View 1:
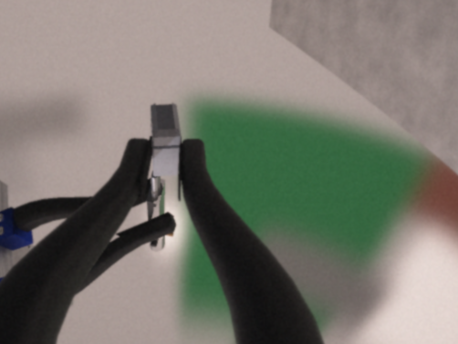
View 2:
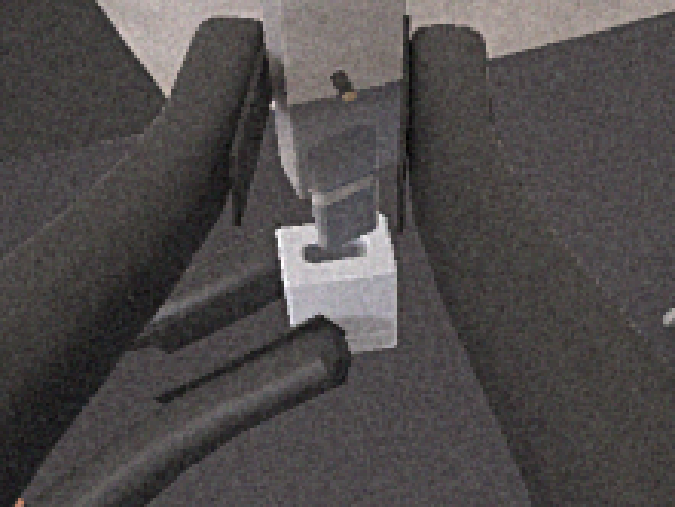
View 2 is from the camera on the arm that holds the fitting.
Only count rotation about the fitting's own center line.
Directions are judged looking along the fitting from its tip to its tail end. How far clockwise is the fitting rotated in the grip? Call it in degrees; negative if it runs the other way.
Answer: 30
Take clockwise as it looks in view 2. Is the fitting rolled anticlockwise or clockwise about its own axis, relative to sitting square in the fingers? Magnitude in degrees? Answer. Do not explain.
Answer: 30 degrees anticlockwise
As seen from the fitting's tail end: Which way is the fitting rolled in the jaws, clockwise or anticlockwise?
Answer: Anticlockwise
